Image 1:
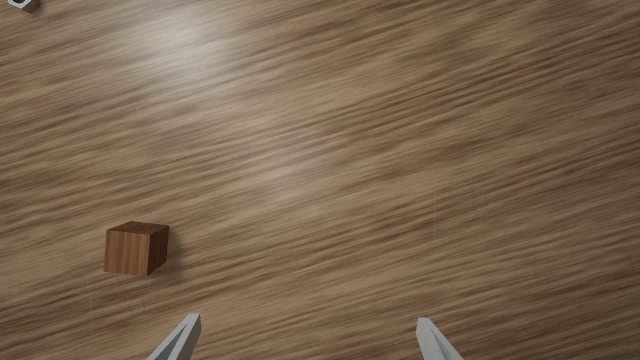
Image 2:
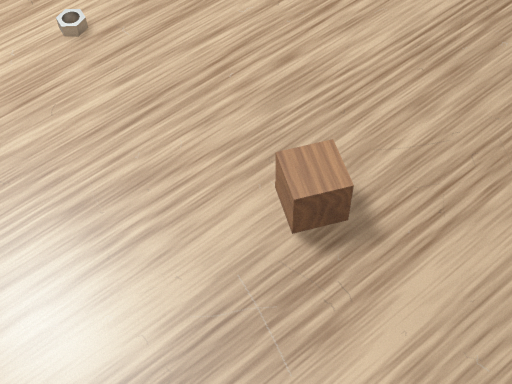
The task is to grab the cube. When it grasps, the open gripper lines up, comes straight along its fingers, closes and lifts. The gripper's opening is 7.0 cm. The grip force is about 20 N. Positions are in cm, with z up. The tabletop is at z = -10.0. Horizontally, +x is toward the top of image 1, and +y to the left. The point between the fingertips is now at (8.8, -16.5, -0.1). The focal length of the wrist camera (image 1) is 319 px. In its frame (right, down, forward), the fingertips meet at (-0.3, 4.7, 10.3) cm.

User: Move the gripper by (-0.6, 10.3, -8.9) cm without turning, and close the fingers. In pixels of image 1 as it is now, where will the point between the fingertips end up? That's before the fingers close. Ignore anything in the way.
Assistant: (139, 256)

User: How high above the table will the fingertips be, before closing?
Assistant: 1.1 cm

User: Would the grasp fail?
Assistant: No
